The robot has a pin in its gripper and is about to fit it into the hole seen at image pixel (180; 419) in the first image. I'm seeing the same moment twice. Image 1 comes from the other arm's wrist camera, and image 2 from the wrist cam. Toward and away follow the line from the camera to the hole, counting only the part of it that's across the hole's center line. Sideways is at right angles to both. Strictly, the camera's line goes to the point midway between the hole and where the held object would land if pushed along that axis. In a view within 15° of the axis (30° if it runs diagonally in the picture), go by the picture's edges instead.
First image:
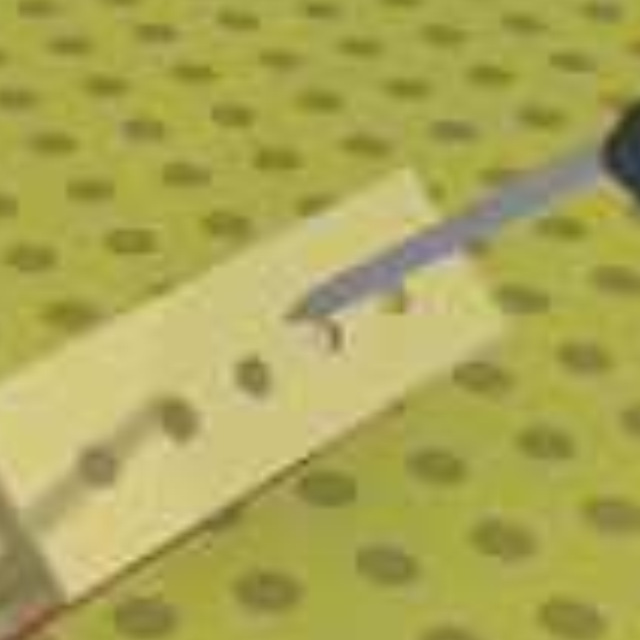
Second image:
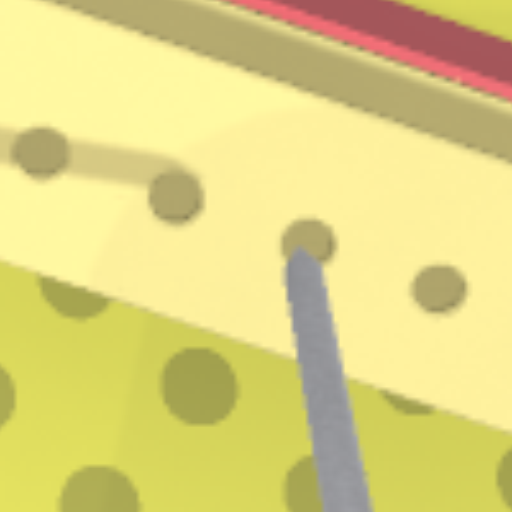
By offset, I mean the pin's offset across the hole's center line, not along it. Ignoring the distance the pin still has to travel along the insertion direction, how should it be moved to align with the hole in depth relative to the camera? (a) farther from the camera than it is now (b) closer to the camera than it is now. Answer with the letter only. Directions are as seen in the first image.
b

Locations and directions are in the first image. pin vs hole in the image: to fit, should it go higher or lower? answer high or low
low

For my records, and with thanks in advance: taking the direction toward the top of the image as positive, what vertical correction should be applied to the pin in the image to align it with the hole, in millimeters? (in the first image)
-2.8 mm

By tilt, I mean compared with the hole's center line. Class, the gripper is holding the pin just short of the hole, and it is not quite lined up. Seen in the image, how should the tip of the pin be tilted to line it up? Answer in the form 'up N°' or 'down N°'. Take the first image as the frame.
down 4°

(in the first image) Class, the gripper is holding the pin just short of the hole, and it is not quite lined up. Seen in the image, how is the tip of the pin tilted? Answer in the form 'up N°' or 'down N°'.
up 4°

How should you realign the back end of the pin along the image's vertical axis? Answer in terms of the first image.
Tilt it up
